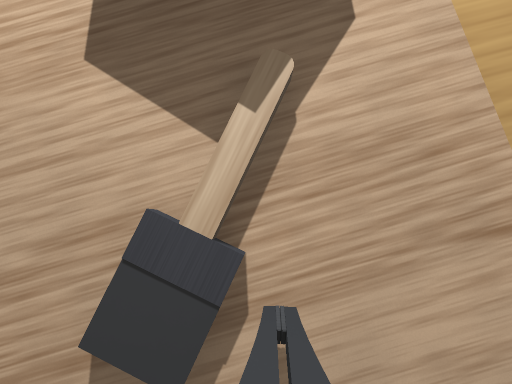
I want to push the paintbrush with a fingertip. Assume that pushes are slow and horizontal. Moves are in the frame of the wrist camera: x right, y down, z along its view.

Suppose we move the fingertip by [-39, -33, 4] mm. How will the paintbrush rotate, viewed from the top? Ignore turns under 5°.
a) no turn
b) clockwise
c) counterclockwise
a

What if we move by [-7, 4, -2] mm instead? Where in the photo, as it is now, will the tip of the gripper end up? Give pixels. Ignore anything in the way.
[265, 322]

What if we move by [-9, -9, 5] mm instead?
[259, 288]

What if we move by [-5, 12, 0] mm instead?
[268, 336]

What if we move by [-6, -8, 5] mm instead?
[267, 292]
